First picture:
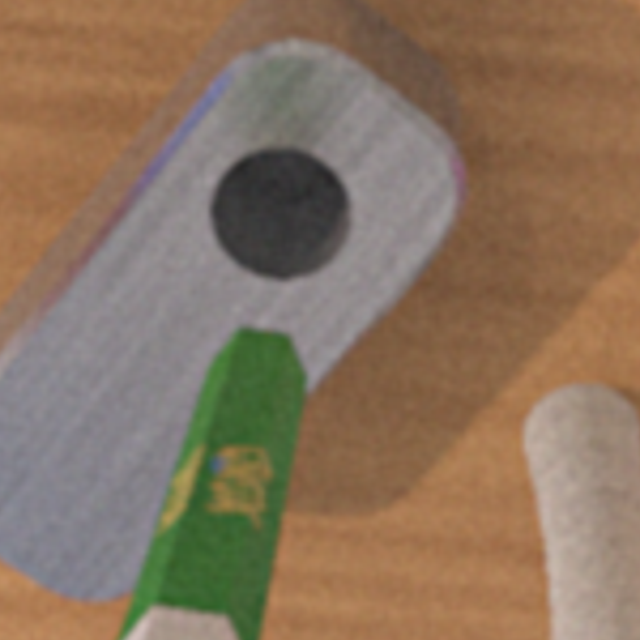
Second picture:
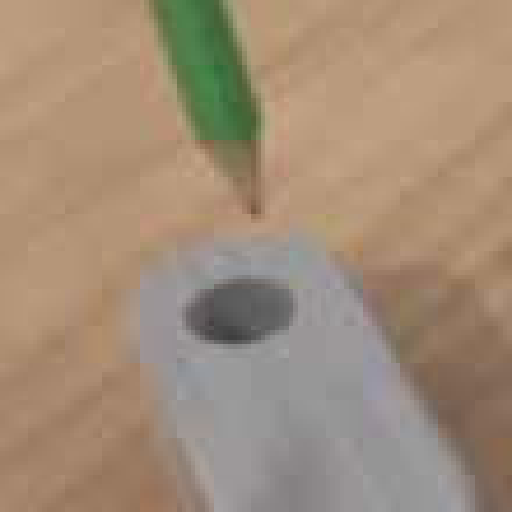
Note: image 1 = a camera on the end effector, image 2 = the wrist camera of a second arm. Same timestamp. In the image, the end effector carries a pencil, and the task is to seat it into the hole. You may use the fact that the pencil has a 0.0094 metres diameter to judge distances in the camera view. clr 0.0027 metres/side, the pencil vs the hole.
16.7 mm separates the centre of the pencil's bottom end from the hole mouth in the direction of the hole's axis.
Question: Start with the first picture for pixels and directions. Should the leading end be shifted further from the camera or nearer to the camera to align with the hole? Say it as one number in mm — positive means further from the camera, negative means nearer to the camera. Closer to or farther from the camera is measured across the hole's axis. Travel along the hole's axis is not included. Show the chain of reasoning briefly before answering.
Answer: The first picture: leading end at (268, 334), hole at (281, 214)
The second picture: leading end at (257, 218), hole at (241, 311)
Let g be the gap along the axis, d the offset away from the first picture's camera, and s the offset to the right in the first picture
s ≈ 0.1 mm
In the first picture it looks 11.8 mm out along the axis: 0.36 g + 0.93 d = 11.8
In the second picture it looks 10.9 mm out along the axis: 0.81 g - 0.44 d + 0.38 s = 10.9
Solving: g = 16.8 mm, d = 6.2 mm
Answer: -6.2
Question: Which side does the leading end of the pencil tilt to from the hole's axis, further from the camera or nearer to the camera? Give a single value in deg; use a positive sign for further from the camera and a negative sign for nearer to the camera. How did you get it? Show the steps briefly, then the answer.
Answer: If it were straight, the pencil would be seen about 24° from end-on
It's seen about 16° from end-on
Its back end leans 24 - 16 = 8° nearer to the camera, so its leading end points further from the camera
Answer: 8
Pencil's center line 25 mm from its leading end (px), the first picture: (249, 410)
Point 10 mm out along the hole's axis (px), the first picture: (276, 251)
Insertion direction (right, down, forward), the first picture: [0.00, -0.47, 0.88]
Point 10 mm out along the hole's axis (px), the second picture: (229, 248)
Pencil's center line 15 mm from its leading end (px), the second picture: (222, 112)
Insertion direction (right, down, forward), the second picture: [0.03, 0.74, 0.67]
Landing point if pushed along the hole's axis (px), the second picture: (276, 325)
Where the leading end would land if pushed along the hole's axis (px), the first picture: (276, 269)
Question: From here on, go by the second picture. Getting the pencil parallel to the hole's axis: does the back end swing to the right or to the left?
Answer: Right
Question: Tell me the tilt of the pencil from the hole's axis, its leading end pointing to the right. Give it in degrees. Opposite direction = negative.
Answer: 7
